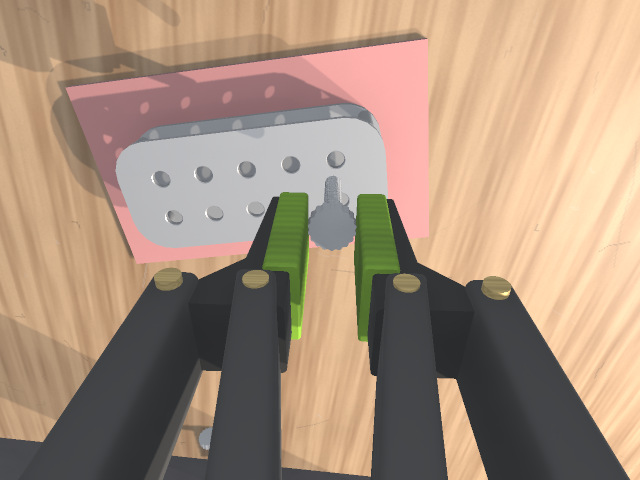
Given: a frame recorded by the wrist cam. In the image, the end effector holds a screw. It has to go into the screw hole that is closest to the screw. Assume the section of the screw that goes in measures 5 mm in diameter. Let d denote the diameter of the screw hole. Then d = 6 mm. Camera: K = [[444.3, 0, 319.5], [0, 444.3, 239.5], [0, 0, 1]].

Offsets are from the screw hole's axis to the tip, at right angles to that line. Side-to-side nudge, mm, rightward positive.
1 mm
